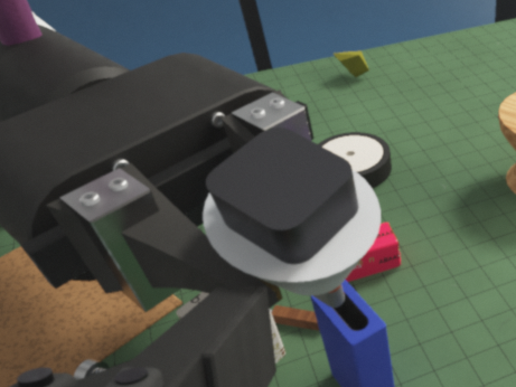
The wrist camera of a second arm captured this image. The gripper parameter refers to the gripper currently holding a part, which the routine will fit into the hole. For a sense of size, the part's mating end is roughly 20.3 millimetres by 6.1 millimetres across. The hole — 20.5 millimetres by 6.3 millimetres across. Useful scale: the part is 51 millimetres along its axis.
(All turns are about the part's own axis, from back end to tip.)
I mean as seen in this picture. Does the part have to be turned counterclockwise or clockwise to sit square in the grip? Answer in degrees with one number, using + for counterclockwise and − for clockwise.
-4

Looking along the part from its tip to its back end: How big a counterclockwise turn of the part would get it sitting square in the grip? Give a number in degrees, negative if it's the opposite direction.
4

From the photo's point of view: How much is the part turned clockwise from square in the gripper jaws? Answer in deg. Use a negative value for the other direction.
-4

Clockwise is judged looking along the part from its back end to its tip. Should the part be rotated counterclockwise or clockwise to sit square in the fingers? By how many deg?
clockwise, 4°
